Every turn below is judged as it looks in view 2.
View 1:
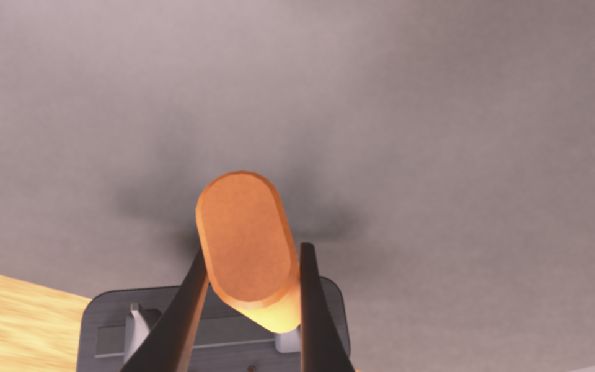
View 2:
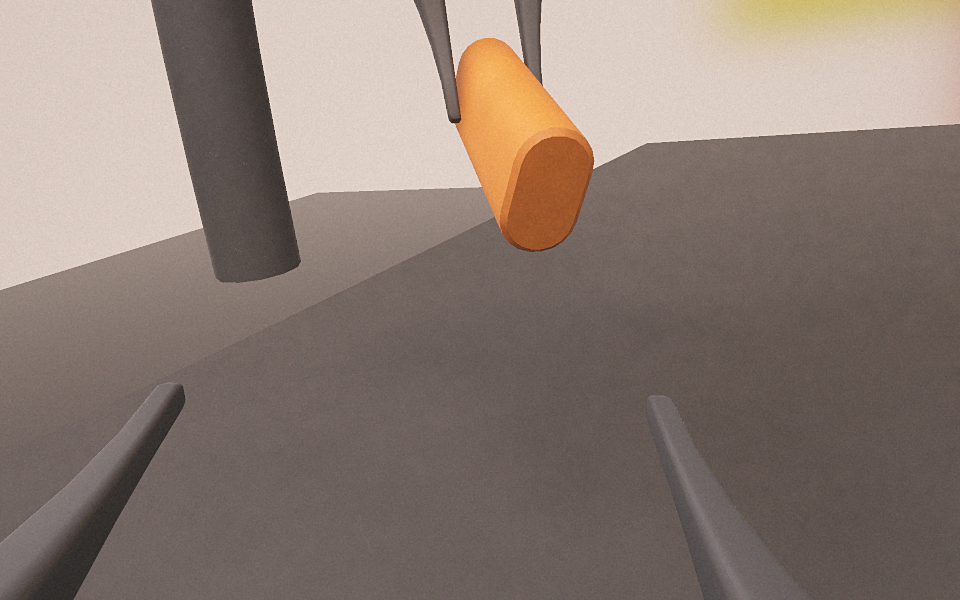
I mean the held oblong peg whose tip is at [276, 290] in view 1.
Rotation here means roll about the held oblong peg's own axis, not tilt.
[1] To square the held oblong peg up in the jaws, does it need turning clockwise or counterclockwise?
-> counterclockwise
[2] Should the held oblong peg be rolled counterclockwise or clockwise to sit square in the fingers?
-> counterclockwise
